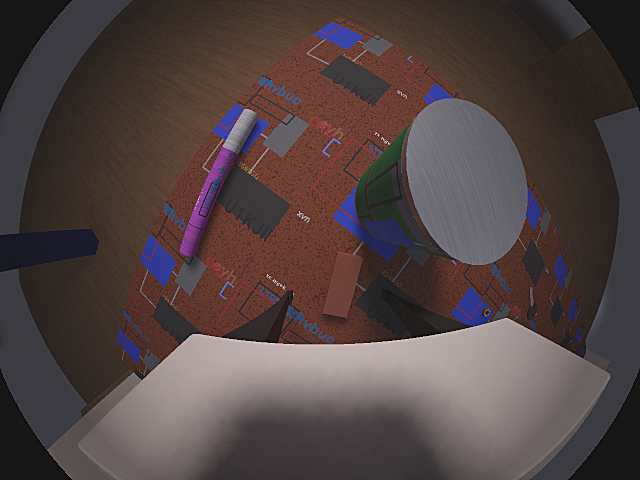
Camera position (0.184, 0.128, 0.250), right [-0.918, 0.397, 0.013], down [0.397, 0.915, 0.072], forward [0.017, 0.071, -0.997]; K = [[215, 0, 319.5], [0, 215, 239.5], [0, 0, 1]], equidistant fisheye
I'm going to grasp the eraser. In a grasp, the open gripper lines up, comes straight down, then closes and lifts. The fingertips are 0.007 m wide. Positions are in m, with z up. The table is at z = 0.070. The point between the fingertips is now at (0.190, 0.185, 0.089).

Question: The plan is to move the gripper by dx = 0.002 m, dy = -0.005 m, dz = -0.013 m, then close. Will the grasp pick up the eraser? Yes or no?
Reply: Yes

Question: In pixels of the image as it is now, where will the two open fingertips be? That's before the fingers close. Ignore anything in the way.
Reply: (290, 285) and (373, 284)

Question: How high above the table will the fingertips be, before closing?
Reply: 0.005 m

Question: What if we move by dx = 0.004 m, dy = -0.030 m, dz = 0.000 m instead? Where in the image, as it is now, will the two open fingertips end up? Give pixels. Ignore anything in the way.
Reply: (272, 262) and (364, 262)

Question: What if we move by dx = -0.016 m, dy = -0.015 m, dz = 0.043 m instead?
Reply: (299, 285) and (416, 283)

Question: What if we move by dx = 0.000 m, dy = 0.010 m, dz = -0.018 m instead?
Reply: (300, 297) and (379, 296)
